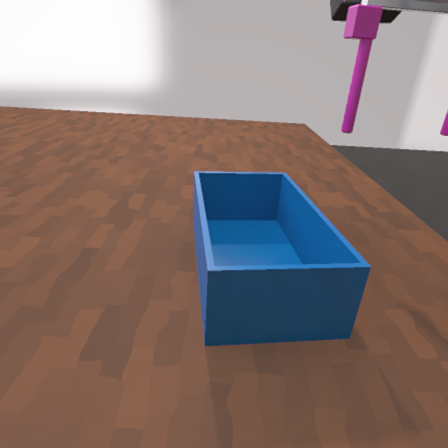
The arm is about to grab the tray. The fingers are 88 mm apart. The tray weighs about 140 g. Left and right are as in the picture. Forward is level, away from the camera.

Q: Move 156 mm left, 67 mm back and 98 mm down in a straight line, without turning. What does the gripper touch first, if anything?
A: The tray
